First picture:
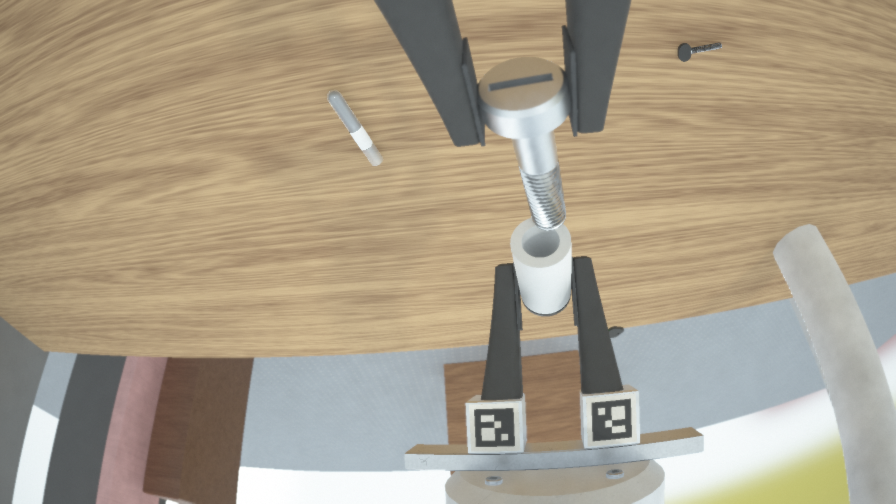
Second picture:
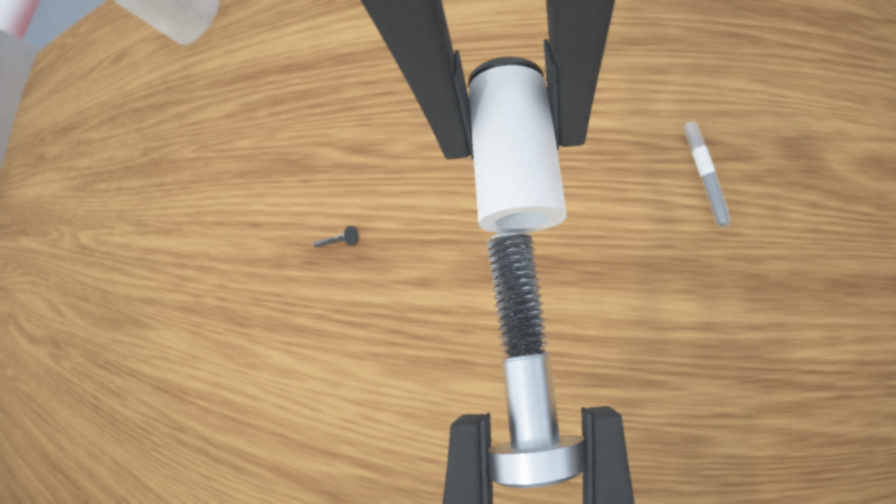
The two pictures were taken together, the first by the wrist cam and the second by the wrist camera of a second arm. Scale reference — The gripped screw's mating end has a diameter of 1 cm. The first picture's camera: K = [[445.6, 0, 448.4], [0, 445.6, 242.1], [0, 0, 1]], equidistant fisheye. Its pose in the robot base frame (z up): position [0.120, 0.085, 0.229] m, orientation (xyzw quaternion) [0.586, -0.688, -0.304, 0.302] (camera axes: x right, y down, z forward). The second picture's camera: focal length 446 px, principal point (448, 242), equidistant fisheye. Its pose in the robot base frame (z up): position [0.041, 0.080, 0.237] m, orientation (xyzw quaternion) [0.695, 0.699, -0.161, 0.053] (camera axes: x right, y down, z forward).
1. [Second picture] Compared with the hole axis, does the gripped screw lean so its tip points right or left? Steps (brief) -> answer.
Tip at (509, 238)
30 mm back along its center line: (529, 384)
If it were straight, that would be at (520, 385)
The difference has a component of 8.8 px right
At about 5.1 px/mm, that's 8.8 / 5.1 = 1.7 mm
Its tail end leans asin(1.7 / 30) = 3° that way, so its tip points left
Final answer: left
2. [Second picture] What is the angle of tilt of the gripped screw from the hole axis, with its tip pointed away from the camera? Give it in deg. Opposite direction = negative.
+2
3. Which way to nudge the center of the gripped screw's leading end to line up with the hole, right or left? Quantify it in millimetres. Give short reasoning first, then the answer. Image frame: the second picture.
Tip at (509, 238), hole at (522, 220)
Gap along the axis ≈ 1.3 mm
Pushed straight in, it lands at (509, 232)
Its miss has a component of 14.6 px left
Scale that way ≈ 4.99 px/mm
Offset = 14.6 / 4.99 = 2.9 mm
Final answer: right, 2.9 mm
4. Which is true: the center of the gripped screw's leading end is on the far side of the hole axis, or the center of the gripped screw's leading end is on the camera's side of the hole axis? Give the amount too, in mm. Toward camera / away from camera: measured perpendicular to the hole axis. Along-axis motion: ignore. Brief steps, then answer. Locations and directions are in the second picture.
The second picture: tip at (509, 238), hole at (522, 220)
The first picture: tip at (549, 216), hole at (540, 241)
Let g be the gap along the axis, d the offset away from the second picture's camera, and s the offset to the right in the second picture
s ≈ -2.9 mm
In the second picture it looks 3.3 mm out along the axis: 0.96 g + 0.29 d + 0.01 s = 3.3
In the first picture it looks 6.6 mm out along the axis: 0.55 g + 0.84 d + 0.03 s = 6.6
Solving: g = 1.3 mm, d = 7.1 mm
Final answer: far side, 7.1 mm
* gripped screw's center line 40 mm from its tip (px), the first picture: (527, 112)
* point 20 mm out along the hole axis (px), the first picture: (535, 195)
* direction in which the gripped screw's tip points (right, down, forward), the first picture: [0.29, 0.50, 0.81]
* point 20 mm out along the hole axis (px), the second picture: (531, 325)
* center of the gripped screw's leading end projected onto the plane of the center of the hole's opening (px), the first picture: (549, 219)
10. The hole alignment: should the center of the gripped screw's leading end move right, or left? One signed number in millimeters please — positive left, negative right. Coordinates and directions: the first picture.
+3.0
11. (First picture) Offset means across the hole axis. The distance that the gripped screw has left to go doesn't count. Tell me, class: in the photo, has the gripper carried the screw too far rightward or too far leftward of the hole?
It has carried it too far rightward.
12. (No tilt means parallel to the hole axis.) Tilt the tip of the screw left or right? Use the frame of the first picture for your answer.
Left
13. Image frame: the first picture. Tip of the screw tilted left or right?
Right
